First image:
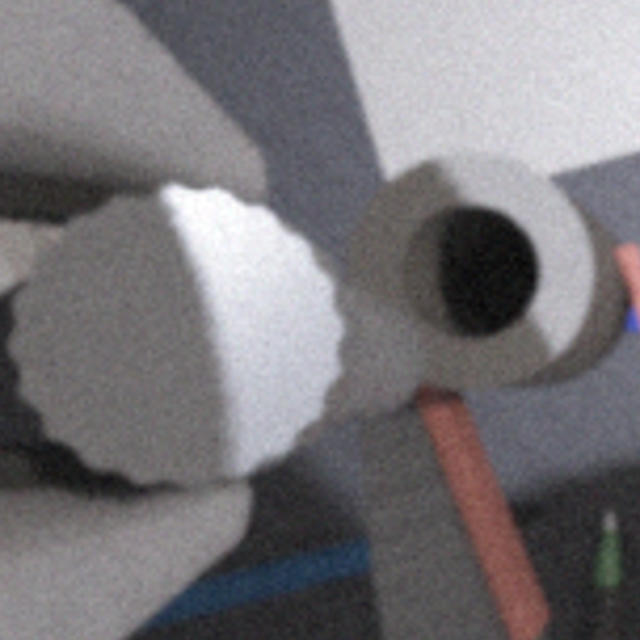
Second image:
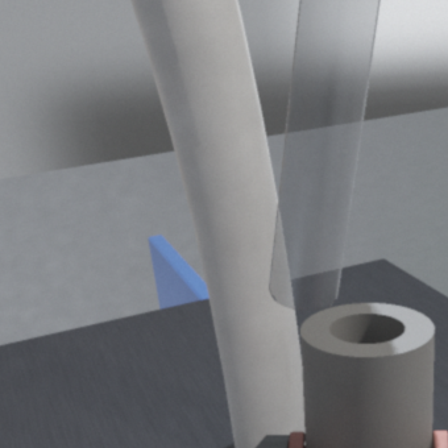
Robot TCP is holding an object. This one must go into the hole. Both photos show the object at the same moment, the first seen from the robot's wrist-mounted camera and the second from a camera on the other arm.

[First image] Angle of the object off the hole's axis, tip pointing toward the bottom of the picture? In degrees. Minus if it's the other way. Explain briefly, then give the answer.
Tip at (359, 358)
50 mm back along its center line: (225, 342)
If it were straight, that would be at (35, 349)
The difference has a component of 7.1 px toward the top of the picture
At about 21.08 px/mm, that's 7.1 / 21.08 = 0.3 mm
Its rear end leans asin(0.3 / 50) = 0° that way
=> 0
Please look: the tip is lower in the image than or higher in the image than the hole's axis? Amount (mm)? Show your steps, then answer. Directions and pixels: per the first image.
Tip at (359, 358), hole at (471, 271)
Gap along the axis ≈ 7.1 mm
Pushed straight in, it lands at (384, 359)
Its miss has a component of 88.6 px toward the bottom of the picture
Scale that way ≈ 11.55 px/mm
Offset = 88.6 / 11.55 = 7.7 mm
=> 7.7 mm lower
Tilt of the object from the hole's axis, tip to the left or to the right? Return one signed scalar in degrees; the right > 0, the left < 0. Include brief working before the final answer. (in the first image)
Tip at (359, 358)
50 mm back along its center line: (225, 342)
If it were straight, that would be at (35, 349)
The difference has a component of 183.1 px to the right
At about 22.41 px/mm, that's 183.1 / 22.41 = 8.2 mm
Its rear end leans asin(8.2 / 50) = 9° that way, so its tip points to the left
=> -9
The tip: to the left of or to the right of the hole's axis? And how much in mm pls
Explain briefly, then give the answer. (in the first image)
Tip at (359, 358), hole at (471, 271)
Gap along the axis ≈ 7.1 mm
Pushed straight in, it lands at (384, 359)
Its miss has a component of 87.0 px to the left
Scale that way ≈ 11.99 px/mm
Offset = 87.0 / 11.99 = 7.3 mm
=> 7.3 mm left
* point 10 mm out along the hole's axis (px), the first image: (443, 262)
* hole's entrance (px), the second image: (367, 328)
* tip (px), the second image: (302, 297)
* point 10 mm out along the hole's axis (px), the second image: (366, 267)
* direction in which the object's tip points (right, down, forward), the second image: [-0.13, 0.90, 0.42]
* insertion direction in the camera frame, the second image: [0.02, 0.93, 0.37]
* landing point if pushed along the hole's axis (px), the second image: (304, 341)
